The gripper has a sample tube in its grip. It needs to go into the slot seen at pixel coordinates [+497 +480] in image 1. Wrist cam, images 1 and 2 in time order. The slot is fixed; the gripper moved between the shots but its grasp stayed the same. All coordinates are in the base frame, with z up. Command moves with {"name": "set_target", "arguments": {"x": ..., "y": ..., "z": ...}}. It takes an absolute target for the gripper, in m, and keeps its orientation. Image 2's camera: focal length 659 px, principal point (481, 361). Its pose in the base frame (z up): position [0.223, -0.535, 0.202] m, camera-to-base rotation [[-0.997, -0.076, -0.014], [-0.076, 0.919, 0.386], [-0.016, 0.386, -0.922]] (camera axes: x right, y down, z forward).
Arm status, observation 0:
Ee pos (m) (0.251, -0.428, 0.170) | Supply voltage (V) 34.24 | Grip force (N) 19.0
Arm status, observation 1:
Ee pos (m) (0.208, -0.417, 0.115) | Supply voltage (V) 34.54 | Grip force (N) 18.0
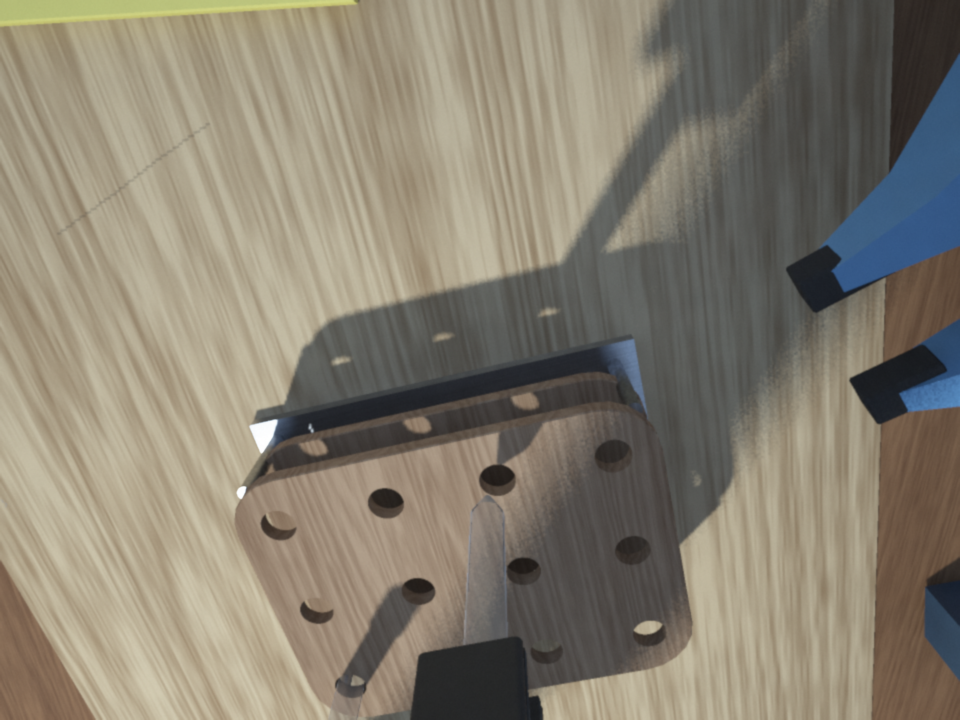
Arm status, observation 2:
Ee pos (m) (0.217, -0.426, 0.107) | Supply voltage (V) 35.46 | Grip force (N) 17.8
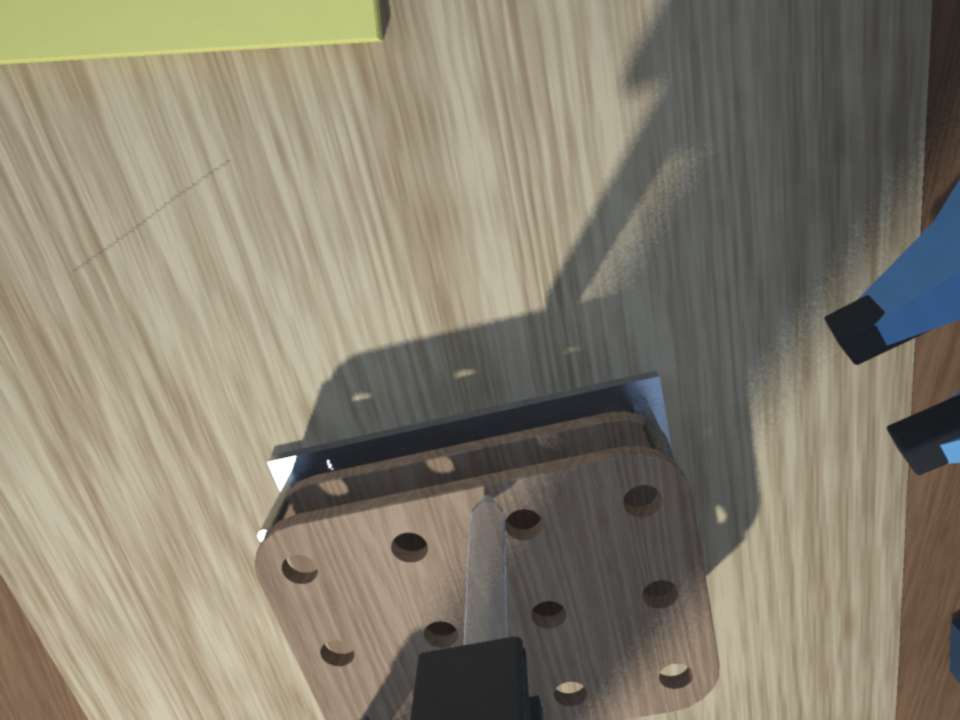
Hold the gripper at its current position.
{"name": "set_target", "arguments": {"x": 0.217, "y": -0.426, "z": 0.107}}

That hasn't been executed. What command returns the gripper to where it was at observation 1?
{"name": "set_target", "arguments": {"x": 0.208, "y": -0.417, "z": 0.115}}

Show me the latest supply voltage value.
35.46 V
